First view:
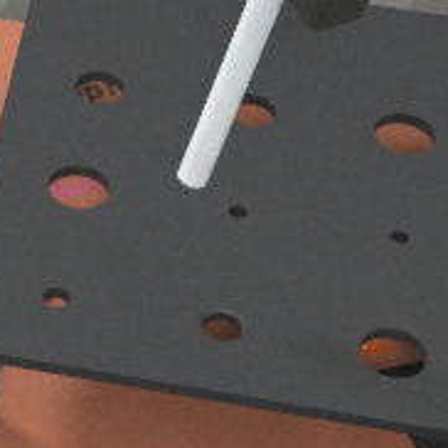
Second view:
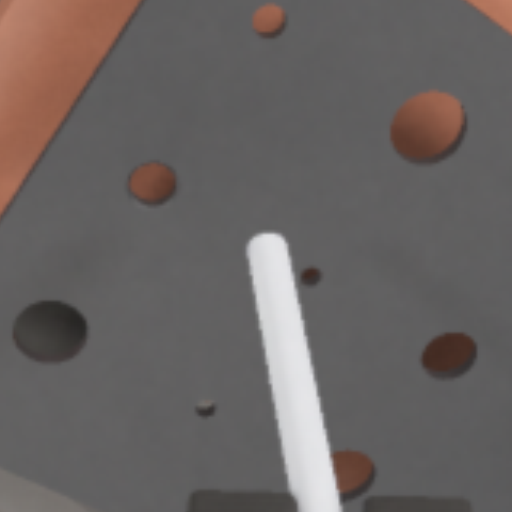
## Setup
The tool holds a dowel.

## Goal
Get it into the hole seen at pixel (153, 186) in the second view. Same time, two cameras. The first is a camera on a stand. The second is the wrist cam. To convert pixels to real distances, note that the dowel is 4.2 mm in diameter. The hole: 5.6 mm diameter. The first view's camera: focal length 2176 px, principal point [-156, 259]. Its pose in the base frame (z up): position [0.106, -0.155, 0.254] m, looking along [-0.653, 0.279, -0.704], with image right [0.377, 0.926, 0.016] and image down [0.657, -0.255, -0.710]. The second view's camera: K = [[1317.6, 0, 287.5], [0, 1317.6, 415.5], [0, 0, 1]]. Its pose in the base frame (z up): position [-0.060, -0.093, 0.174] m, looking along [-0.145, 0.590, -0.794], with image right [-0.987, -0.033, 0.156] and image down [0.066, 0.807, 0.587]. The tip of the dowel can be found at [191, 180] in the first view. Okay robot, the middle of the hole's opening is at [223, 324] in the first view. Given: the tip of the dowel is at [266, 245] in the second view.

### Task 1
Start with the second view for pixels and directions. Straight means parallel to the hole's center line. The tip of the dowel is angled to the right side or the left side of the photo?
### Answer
It is angled to the right side.

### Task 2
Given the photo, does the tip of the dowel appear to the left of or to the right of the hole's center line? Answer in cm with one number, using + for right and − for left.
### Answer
1.10

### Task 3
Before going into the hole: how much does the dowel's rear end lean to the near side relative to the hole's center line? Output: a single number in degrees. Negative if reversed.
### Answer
-12

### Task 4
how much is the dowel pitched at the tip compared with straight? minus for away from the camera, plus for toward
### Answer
+12°
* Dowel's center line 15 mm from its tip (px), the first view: [226, 95]
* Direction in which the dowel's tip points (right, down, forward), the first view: [-0.22, 0.74, 0.63]
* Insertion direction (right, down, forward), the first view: [-0.02, 0.71, 0.70]
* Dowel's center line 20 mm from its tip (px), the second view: [292, 379]
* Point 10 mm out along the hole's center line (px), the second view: [159, 226]
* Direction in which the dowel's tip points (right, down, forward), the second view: [-0.14, -0.75, 0.65]
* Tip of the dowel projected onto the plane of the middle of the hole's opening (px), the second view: [243, 167]
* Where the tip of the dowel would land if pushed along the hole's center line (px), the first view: [174, 278]
